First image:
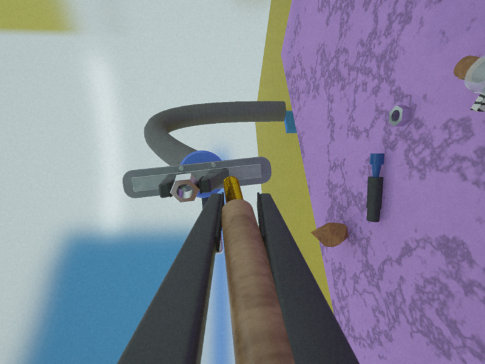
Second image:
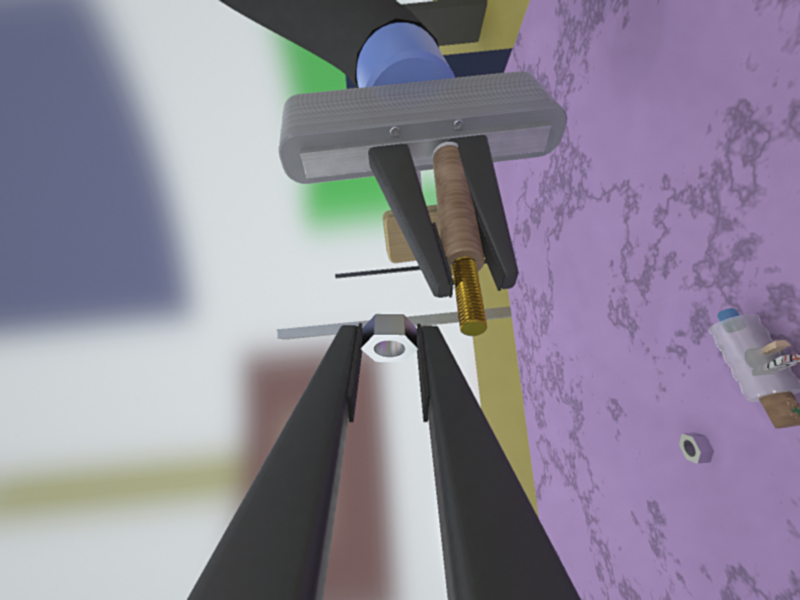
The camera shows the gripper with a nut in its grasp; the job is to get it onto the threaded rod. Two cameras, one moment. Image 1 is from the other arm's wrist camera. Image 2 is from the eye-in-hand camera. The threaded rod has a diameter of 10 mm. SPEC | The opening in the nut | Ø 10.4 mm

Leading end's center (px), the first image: (184, 191)
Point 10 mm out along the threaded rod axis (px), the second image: (477, 353)
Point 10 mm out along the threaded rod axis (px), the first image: (229, 175)
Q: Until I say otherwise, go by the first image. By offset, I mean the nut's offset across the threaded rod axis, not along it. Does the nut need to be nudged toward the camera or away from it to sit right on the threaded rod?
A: Toward it
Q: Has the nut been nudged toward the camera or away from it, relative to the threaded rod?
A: Away from it
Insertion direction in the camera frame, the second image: [0.00, -0.77, 0.64]
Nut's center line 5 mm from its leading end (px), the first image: (185, 187)
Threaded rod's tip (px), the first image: (231, 182)
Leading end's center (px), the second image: (389, 327)
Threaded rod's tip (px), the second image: (473, 329)
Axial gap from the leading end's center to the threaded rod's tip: 2.2 mm
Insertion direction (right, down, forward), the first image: [0.14, 0.47, -0.87]
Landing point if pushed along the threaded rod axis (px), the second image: (389, 322)
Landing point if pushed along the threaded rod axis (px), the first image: (184, 193)
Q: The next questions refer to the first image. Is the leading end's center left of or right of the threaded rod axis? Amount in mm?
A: Left, 28.7 mm
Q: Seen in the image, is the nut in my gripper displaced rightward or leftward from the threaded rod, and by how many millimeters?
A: Leftward, 28.7 mm
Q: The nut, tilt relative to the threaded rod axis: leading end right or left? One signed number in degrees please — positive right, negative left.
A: 0.0
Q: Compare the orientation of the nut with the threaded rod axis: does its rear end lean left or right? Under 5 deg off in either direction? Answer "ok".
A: ok
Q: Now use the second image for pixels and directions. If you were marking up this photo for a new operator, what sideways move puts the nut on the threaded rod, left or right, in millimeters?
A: Right, 28.6 mm
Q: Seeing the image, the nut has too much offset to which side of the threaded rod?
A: The left
